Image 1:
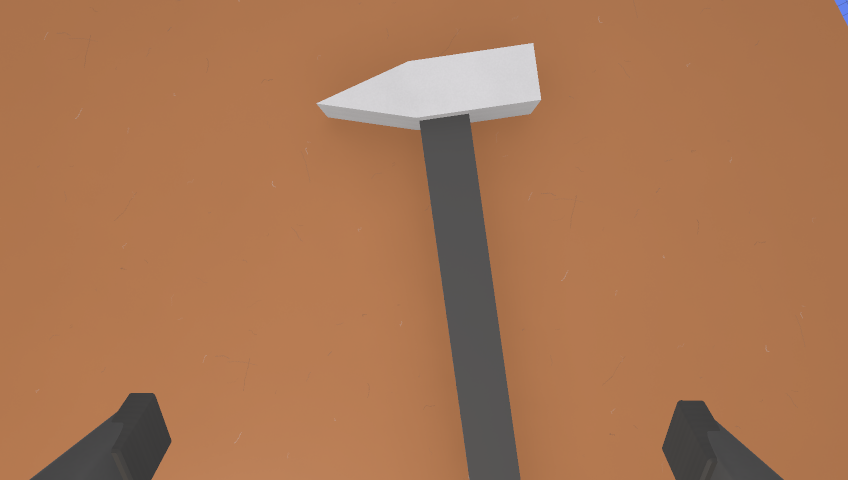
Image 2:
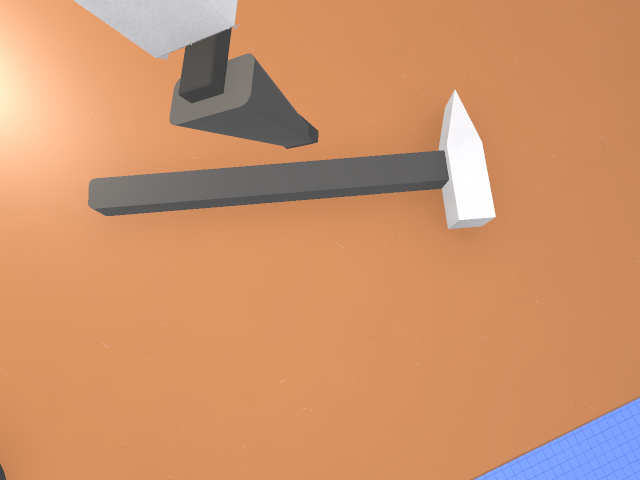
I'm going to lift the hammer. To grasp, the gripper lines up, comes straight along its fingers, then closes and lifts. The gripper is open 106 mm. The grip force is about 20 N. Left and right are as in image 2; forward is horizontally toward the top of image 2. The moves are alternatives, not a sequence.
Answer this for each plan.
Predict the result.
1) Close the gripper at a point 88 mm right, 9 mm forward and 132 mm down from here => It's held firmly, and lifts cleanly.
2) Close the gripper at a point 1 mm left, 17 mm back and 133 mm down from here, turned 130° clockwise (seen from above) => It swings in the fingers, since they grip too far from its center of mass.
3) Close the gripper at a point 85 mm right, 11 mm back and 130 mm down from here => It's held firmly, and lifts cleanly.
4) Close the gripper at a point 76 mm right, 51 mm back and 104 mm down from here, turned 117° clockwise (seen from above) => The fingers miss it, and close on air.
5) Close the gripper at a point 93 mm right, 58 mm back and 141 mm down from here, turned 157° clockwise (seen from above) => A finger hits the hammer on the way in.
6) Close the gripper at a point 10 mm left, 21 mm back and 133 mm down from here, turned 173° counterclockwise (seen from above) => It swings in the fingers, since they grip too far from its center of mass.
